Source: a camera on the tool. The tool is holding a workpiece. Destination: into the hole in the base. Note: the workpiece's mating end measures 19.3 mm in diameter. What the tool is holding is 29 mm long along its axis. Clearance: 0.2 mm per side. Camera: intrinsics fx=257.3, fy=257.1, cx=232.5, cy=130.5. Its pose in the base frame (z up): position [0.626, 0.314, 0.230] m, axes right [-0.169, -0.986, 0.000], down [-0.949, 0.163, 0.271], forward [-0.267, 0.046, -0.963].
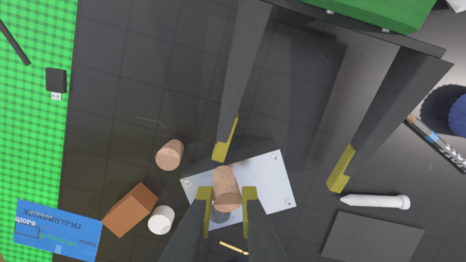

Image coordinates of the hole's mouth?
(219, 213)
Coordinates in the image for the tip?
(222, 173)
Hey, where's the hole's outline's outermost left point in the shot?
(207, 212)
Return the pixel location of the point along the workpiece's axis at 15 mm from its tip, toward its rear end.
(225, 187)
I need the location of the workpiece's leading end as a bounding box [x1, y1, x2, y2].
[212, 165, 232, 180]
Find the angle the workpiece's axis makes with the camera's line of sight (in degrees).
44
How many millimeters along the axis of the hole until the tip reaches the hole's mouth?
4.3 mm
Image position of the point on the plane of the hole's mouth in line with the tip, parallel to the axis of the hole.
(222, 171)
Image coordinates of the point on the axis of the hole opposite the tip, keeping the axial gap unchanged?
(219, 216)
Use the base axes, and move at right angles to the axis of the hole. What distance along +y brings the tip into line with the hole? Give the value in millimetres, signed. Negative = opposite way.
9.8
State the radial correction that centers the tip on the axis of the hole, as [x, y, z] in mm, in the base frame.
[-38.0, 9.8, 0.0]
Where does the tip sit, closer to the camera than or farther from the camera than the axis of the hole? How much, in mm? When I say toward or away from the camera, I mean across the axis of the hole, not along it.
39.2 mm closer
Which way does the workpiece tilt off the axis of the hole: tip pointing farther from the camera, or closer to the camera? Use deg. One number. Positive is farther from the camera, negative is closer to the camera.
-18
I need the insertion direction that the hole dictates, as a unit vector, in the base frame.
[0.00, 0.00, -1.00]
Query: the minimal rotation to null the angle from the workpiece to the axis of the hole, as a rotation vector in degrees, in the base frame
[-6, 20, 0]
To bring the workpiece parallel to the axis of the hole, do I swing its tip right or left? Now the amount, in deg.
11° right
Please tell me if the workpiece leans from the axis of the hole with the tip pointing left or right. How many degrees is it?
11° left
